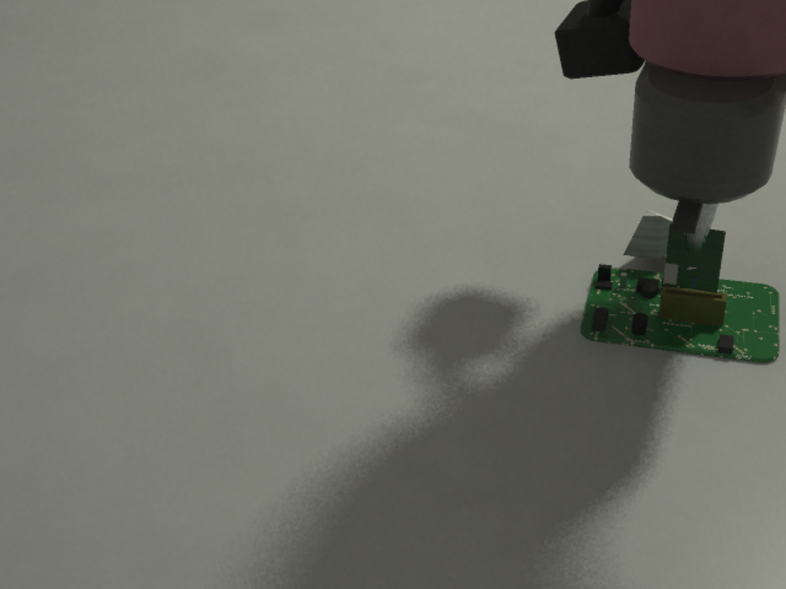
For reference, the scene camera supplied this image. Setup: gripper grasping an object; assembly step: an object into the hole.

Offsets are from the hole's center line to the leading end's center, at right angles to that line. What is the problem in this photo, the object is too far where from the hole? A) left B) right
A
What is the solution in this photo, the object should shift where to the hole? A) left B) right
B
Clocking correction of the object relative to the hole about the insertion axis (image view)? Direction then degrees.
CCW 5 deg
